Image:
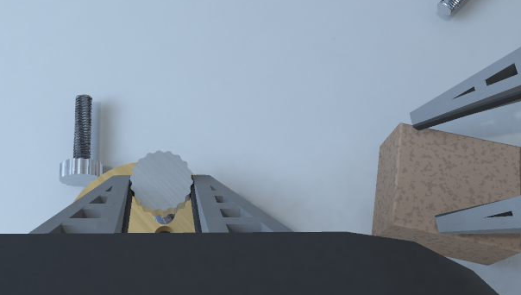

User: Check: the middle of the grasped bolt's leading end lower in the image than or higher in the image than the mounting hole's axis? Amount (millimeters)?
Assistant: 2.5 mm higher

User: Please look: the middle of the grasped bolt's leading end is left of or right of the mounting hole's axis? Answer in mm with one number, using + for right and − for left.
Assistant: -0.1

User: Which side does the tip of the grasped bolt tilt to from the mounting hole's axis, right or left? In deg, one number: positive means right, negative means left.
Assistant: 1
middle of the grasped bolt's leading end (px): (164, 214)
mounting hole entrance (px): (164, 236)
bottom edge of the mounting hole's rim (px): (164, 247)
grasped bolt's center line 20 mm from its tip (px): (162, 192)
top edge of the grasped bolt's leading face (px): (164, 203)
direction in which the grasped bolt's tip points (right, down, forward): [0.01, 0.42, 0.91]

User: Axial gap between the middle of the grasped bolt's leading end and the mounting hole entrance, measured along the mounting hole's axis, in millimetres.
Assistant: Hard to tell from nearly end-on: about 10 to 30 mm. A look from the side would settle it.
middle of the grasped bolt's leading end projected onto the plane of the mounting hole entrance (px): (164, 228)
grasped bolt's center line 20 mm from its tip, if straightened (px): (163, 193)
